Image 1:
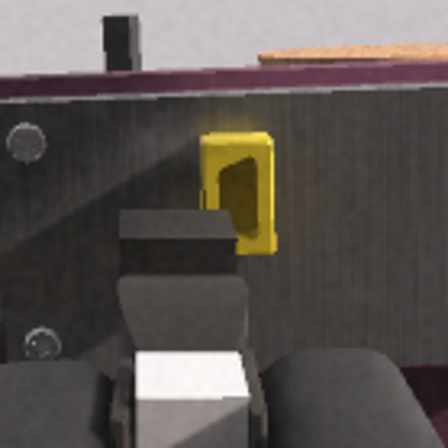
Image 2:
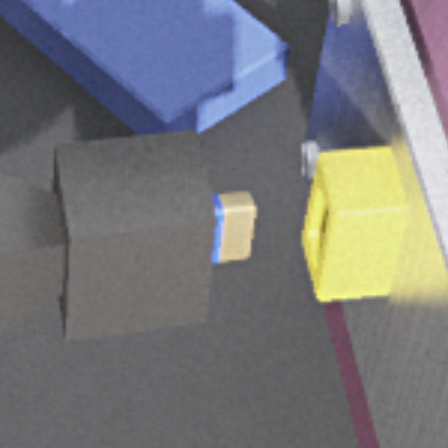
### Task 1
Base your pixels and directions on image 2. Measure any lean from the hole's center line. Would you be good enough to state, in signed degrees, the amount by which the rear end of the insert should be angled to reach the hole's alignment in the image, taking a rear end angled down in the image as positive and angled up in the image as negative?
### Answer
-2°
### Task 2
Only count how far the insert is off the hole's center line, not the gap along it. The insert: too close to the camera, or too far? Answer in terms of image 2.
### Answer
Too far
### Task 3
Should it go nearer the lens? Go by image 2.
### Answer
Yes
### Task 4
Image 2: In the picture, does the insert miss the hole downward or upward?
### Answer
It misses upward in the picture.
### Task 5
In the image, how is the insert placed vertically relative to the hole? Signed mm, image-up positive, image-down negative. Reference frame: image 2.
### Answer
+1.3 mm
